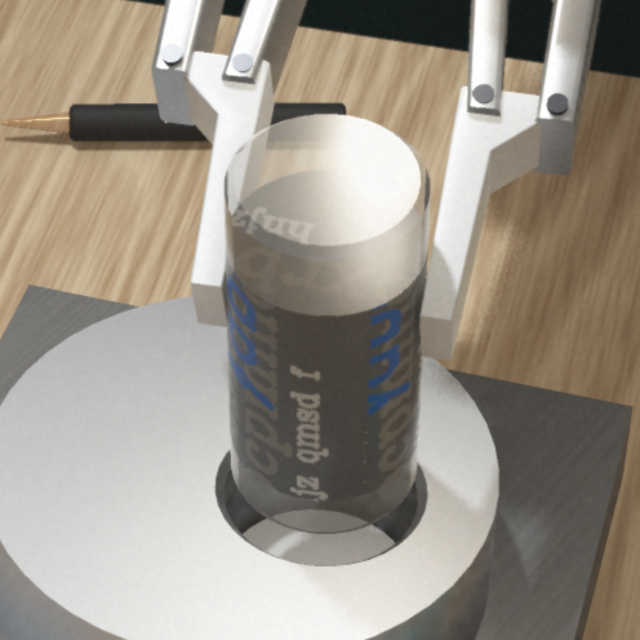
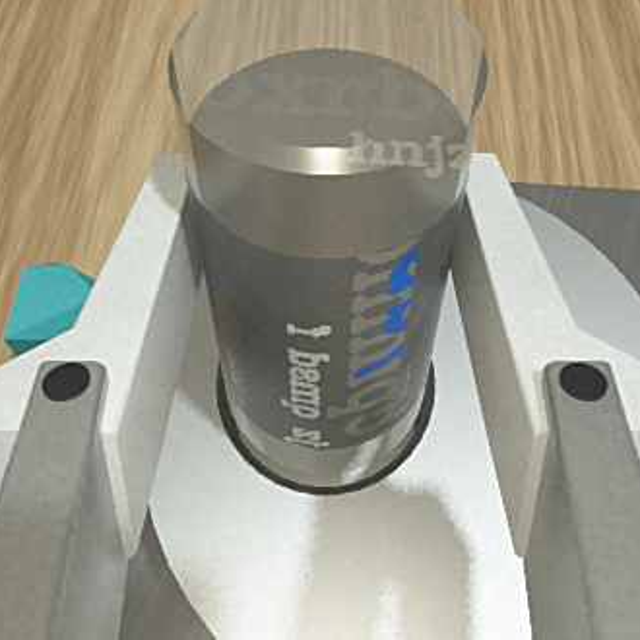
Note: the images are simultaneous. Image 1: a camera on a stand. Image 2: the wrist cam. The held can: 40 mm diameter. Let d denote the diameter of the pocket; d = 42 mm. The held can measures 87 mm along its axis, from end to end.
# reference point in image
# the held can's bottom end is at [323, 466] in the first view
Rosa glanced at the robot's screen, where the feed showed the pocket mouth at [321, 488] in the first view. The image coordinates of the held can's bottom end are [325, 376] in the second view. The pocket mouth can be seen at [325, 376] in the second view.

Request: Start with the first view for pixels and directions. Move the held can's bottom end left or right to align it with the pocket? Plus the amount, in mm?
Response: left, 0.3 mm
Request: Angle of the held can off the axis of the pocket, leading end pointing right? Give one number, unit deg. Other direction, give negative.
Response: 1
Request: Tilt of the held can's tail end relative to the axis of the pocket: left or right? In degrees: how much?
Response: left, 1 degree
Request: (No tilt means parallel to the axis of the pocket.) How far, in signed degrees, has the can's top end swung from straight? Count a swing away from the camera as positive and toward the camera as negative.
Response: -6°
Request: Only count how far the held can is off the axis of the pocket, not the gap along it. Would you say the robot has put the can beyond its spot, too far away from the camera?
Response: Yes
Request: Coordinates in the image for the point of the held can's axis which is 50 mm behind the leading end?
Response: [325, 309]
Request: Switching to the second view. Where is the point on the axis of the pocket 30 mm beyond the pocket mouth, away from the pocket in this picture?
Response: [325, 315]
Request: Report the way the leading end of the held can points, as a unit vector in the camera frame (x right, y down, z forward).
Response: [-0.01, 0.71, 0.70]
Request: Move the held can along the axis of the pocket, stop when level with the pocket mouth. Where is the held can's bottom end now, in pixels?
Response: [325, 385]
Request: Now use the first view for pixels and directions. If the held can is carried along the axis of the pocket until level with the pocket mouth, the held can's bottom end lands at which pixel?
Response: [322, 482]
